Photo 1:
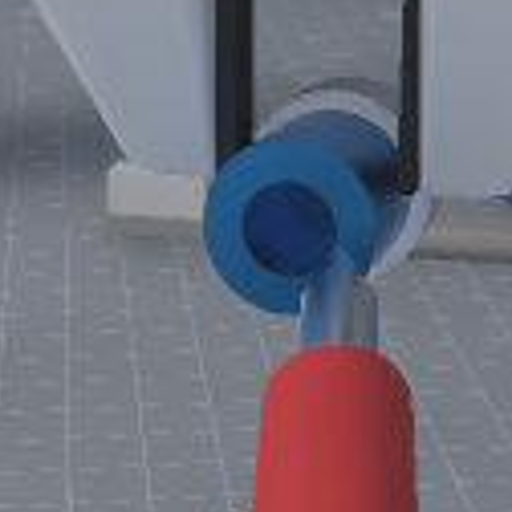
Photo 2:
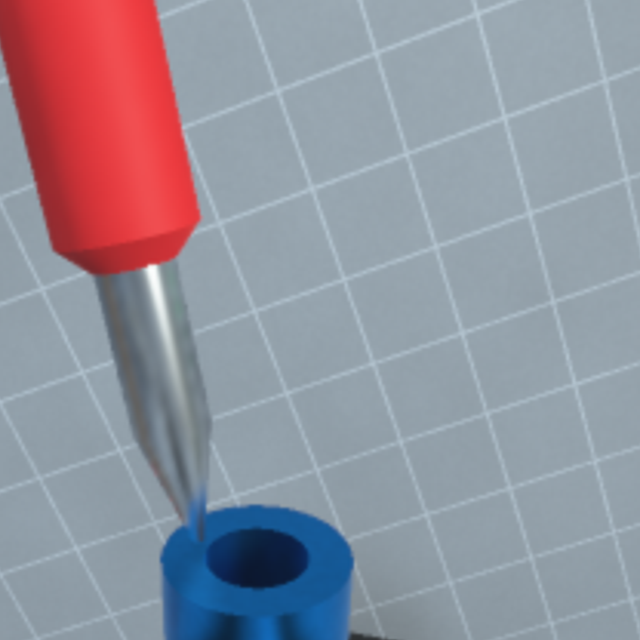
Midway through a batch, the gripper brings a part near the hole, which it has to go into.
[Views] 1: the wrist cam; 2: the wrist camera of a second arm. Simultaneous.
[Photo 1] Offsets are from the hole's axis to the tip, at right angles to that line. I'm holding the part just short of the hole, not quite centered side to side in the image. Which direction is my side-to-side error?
Rightward.
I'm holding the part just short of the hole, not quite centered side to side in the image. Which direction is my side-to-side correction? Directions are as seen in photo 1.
Leftward.
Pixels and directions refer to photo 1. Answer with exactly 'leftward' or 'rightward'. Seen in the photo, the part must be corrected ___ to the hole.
leftward
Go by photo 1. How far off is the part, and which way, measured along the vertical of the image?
1 mm toward the bottom
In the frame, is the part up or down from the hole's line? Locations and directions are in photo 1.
It's down from the line in the frame.
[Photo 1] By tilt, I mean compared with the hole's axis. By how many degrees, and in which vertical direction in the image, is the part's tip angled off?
14° up
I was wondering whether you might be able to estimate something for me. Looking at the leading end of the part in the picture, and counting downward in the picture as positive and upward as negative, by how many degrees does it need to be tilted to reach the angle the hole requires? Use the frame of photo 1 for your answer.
+14°
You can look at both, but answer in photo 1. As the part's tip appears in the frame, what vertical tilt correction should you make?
Tip tilted down
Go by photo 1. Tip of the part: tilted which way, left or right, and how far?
12° to the left
